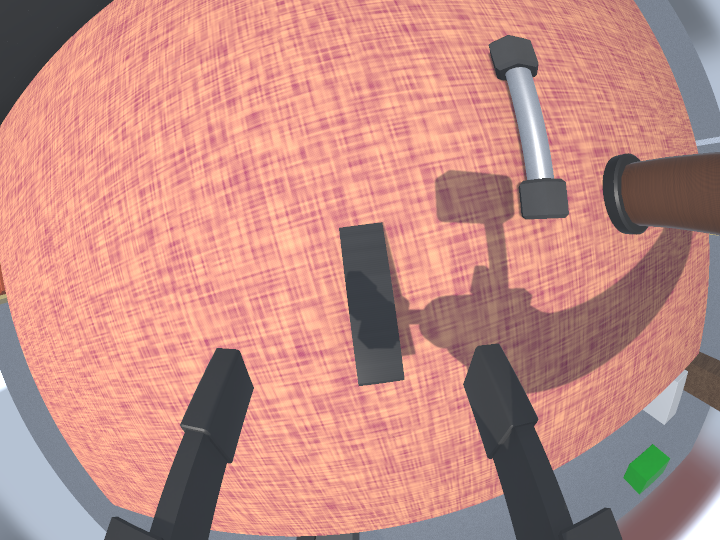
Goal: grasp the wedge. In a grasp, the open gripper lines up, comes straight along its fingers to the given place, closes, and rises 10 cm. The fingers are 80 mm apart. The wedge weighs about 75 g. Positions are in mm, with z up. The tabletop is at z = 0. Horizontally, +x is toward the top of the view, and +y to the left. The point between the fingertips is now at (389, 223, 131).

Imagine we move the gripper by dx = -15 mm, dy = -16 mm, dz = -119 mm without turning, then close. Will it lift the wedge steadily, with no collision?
Yes

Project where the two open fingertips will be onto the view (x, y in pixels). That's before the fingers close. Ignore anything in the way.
(325, 315) and (429, 313)

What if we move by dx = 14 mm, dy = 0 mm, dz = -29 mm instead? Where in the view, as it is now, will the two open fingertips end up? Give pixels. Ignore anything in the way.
(266, 312) and (448, 309)

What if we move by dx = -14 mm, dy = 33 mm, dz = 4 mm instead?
(178, 395) and (378, 410)

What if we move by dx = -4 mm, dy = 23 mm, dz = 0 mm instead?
(197, 373) and (407, 380)

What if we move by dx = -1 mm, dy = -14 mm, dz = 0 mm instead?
(284, 374) and (501, 364)

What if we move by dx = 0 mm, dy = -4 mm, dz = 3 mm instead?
(255, 375) and (482, 369)

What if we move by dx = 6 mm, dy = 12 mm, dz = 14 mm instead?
(197, 370) and (450, 374)

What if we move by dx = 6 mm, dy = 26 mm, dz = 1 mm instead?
(185, 350) and (400, 357)
